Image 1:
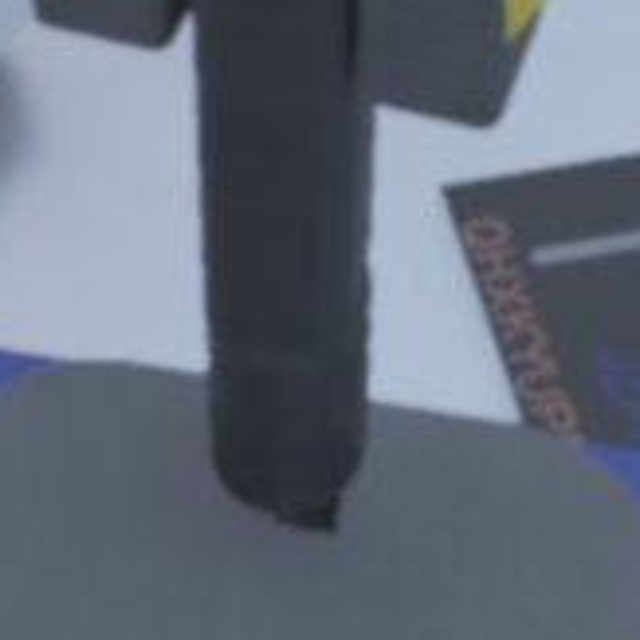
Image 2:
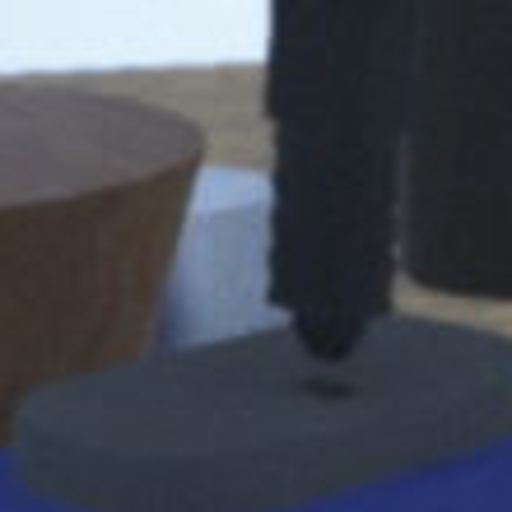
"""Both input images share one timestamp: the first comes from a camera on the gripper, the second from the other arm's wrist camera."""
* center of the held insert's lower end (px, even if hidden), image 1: [288, 481]
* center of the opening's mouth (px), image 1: [312, 487]
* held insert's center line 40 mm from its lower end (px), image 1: [288, 75]
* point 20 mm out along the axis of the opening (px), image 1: [327, 316]
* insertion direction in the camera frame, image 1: [-0.04, 0.51, 0.86]
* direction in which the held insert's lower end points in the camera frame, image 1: [0.00, 0.54, 0.84]
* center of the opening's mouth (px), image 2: [325, 389]
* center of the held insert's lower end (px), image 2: [326, 358]
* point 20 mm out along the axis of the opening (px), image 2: [324, 179]
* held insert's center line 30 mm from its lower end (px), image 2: [342, 43]
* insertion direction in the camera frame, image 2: [-0.02, 0.99, 0.17]
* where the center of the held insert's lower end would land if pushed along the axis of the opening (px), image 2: [326, 383]
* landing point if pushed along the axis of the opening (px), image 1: [287, 500]

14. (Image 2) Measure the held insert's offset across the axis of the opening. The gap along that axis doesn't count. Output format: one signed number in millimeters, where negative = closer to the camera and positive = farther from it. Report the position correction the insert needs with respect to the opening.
-2

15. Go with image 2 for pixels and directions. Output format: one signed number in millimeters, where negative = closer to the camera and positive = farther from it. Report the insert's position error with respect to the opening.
2

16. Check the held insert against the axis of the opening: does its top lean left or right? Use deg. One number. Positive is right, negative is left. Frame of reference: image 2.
3
